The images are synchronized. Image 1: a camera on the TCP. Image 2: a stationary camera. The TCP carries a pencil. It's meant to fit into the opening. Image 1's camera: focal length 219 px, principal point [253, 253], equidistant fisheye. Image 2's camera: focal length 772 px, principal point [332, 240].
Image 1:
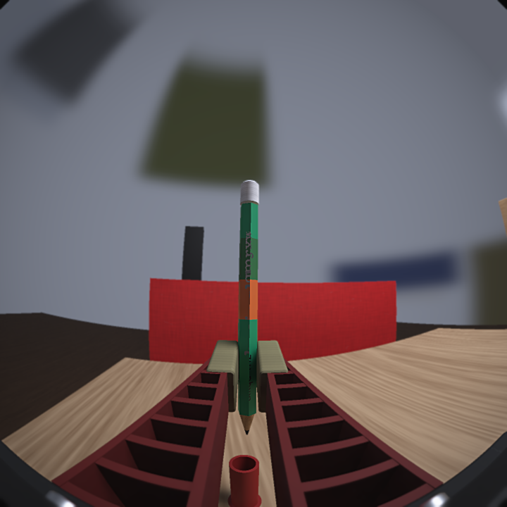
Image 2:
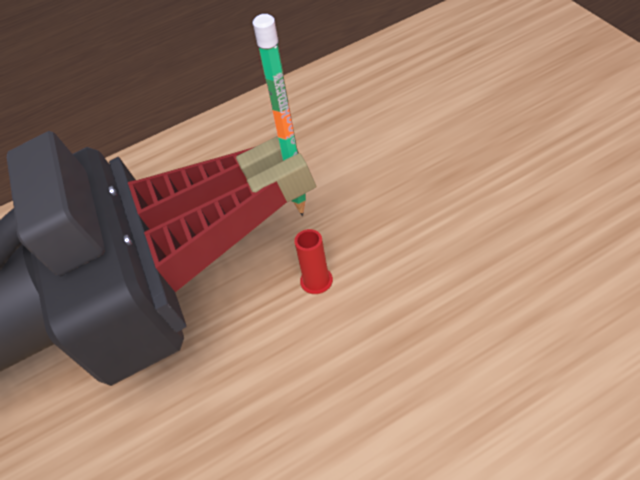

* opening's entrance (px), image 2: [308, 239]
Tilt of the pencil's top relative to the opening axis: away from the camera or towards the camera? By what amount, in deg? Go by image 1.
0.1° away
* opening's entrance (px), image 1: [244, 463]
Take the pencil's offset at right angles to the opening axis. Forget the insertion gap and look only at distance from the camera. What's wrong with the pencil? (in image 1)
Too close to the camera.
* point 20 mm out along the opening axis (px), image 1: [243, 436]
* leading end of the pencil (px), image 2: [302, 215]
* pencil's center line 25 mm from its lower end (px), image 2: [295, 182]
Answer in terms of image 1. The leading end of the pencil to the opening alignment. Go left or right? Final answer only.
left
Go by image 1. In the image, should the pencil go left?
Yes
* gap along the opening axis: 21.8 mm
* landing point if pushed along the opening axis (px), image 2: [307, 242]
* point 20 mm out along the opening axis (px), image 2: [303, 215]
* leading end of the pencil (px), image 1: [246, 434]
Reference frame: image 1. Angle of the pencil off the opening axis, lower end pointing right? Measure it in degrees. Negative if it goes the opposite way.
-0.2
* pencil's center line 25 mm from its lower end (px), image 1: [247, 390]
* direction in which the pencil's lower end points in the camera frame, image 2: [0.10, 0.64, 0.76]
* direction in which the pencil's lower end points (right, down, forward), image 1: [-0.01, 0.98, -0.20]
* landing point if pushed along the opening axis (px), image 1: [247, 464]
